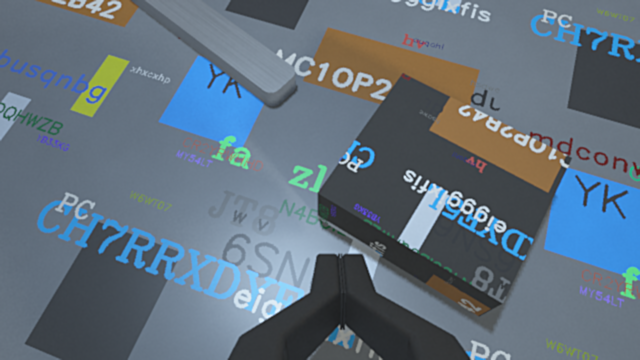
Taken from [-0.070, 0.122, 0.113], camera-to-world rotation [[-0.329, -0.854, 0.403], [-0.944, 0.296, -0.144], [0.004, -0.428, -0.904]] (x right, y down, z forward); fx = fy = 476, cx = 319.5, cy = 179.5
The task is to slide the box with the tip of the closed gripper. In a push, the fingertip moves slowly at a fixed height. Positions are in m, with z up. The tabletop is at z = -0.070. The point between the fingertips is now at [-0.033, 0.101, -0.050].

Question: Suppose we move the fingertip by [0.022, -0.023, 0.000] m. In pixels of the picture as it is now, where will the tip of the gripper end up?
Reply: [377, 197]

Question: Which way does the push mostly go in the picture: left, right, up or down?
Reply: up

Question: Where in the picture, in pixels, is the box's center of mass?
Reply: [439, 189]

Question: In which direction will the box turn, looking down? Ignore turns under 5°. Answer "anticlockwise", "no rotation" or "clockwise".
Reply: clockwise

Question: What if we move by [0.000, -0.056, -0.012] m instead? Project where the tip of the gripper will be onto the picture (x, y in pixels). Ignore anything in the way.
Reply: [474, 232]
